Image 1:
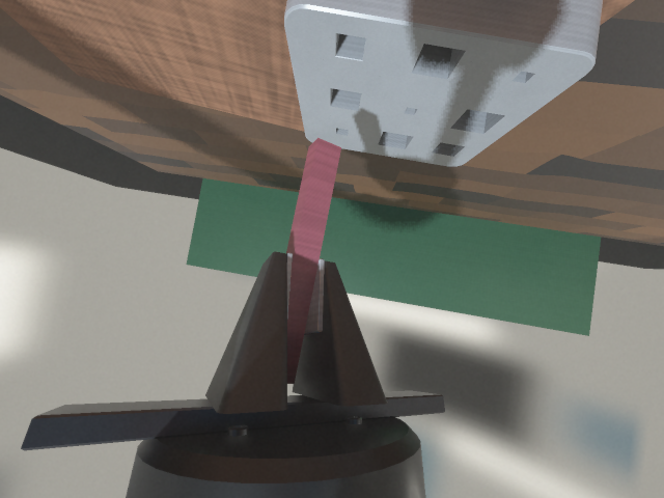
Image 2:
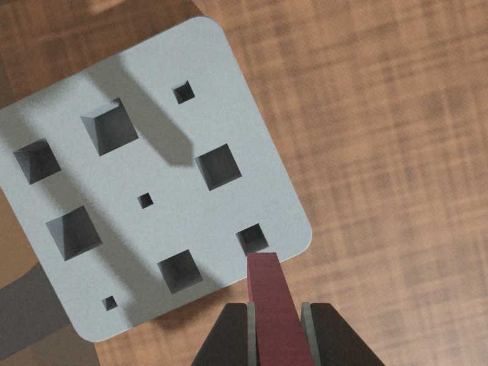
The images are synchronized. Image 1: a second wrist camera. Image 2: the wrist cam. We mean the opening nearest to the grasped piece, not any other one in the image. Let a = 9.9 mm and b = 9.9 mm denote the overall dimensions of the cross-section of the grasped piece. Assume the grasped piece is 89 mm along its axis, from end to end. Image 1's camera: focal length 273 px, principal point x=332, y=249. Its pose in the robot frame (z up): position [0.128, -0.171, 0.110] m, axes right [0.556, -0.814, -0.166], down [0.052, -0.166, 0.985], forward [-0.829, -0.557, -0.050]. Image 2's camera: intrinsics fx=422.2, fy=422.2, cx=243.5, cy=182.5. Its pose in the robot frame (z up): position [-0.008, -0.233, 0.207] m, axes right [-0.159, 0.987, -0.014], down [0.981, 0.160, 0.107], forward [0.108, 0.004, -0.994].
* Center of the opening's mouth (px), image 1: x=350, y=48
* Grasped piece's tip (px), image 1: x=324, y=147
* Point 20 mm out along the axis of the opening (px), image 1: x=341, y=95
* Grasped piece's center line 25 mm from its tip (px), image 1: x=312, y=208
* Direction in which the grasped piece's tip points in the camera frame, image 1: [0.19, -0.98, 0.10]
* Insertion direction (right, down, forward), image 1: [0.17, -0.98, 0.05]
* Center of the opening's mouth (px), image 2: x=251, y=239
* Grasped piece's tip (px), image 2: x=261, y=266
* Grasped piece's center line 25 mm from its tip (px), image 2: x=267, y=295
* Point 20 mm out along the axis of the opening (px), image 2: x=252, y=252
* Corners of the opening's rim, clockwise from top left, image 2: x=234, y=233, x=258, y=223, x=268, y=246, x=245, y=256
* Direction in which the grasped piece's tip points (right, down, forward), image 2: [-0.03, -0.14, 0.99]
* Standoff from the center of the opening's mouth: 42 mm
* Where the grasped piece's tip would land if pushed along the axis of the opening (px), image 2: x=258, y=237
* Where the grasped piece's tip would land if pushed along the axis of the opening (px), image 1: x=342, y=46
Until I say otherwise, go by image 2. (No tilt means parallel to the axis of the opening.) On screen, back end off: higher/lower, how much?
Lower, 2°
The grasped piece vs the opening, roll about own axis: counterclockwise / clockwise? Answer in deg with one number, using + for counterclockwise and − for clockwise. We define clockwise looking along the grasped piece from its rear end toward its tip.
-25
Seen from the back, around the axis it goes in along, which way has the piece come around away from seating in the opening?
Clockwise
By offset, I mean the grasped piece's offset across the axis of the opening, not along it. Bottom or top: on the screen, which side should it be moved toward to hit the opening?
bottom
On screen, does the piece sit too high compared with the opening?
Yes
